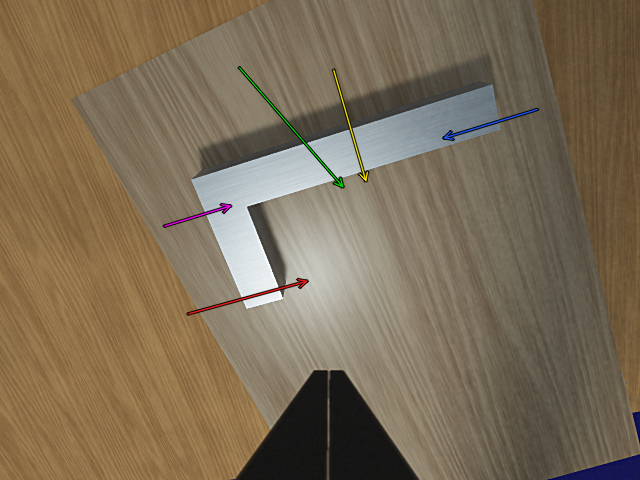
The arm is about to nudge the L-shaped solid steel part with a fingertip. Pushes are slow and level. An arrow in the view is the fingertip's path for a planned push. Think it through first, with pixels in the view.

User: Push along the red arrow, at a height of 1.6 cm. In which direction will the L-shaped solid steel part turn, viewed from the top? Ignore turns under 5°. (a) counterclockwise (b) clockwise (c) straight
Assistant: Center of mass: (314, 180)
Path: (188, 313) to (306, 281)
Looking along the push, its line passes 5.4 cm right of the center of mass.
Pushing on the right turns it counterclockwise.
Answer: a
